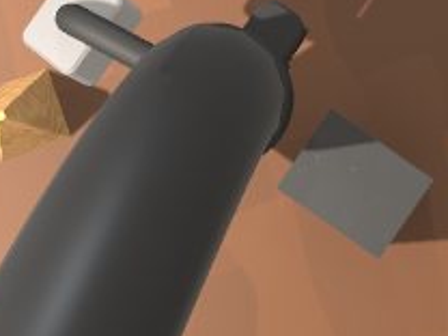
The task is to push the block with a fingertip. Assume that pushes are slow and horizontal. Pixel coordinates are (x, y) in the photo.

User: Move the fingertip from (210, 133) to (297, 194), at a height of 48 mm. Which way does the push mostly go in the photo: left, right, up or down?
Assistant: right

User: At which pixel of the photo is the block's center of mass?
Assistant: (354, 180)

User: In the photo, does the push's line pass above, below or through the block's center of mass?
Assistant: Below it

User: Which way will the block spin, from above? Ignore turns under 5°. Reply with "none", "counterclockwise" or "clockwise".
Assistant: counterclockwise
